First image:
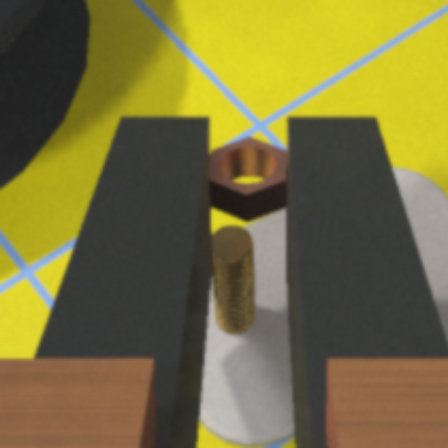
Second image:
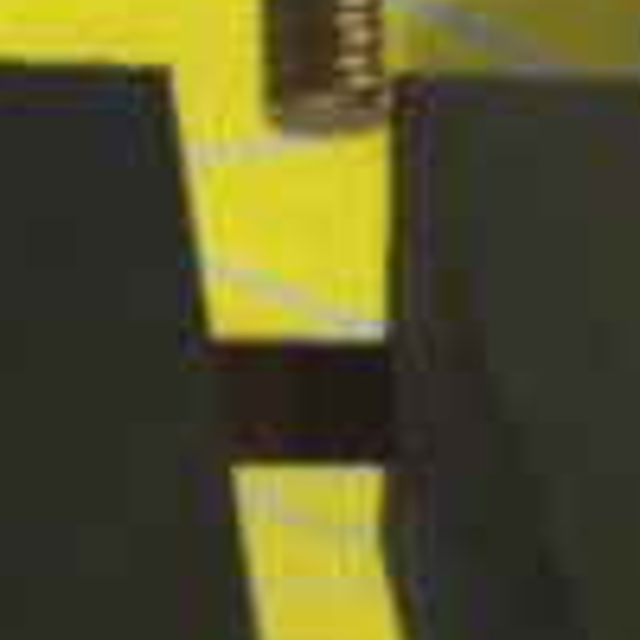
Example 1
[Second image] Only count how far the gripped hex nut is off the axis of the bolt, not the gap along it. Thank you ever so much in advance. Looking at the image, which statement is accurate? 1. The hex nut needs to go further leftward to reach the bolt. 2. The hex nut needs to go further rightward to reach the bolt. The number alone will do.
2
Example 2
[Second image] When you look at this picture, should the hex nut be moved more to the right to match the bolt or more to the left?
right
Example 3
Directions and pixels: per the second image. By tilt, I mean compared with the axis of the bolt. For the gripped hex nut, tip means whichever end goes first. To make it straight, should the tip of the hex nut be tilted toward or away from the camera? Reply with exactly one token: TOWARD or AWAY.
AWAY
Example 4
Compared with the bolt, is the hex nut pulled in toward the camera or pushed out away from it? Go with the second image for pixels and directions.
Pushed out
